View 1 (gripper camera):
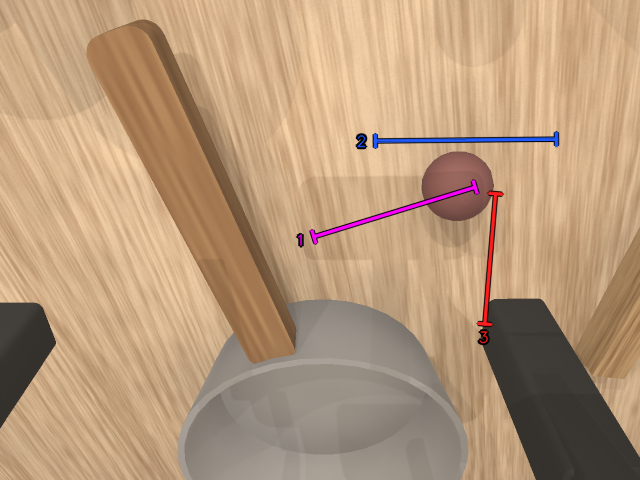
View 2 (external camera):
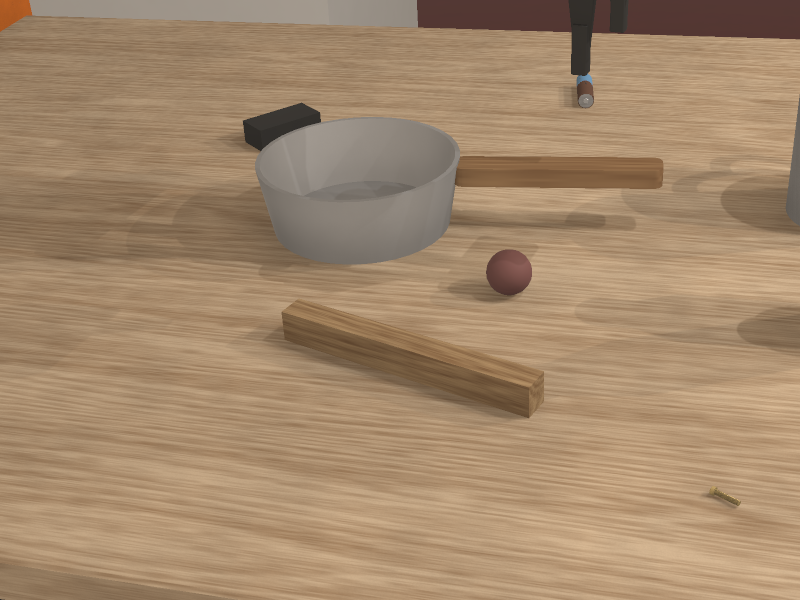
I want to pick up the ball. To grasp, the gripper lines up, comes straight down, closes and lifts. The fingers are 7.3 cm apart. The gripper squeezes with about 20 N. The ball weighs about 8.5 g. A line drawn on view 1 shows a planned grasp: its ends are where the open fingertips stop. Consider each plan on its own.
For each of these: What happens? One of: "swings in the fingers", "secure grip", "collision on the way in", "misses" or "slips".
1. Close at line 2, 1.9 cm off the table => misses
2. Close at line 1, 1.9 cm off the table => collision on the way in
